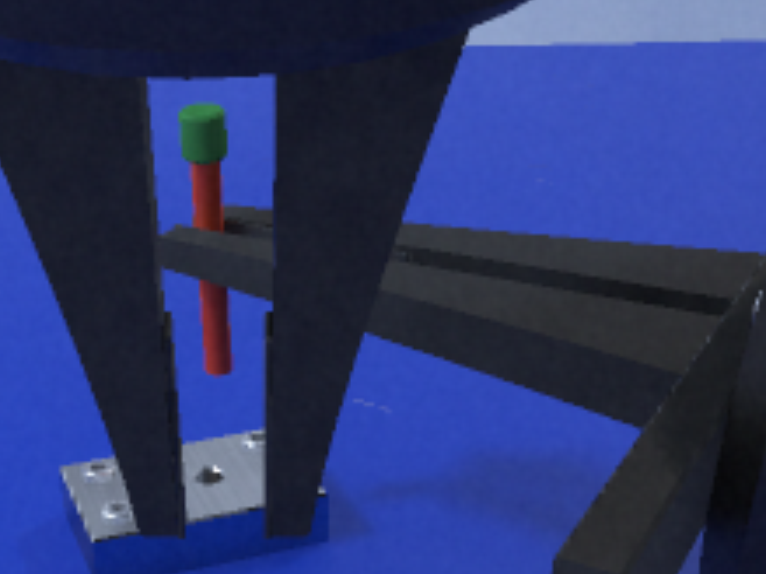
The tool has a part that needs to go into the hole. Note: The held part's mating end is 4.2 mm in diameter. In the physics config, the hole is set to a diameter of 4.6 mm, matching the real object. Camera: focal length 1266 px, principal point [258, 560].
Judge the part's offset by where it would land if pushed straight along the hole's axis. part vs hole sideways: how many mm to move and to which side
2.3 mm, left
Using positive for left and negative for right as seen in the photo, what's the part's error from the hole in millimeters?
-2.3 mm
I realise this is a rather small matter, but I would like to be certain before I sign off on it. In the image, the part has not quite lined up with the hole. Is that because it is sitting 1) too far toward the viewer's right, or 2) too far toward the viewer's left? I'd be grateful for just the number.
1
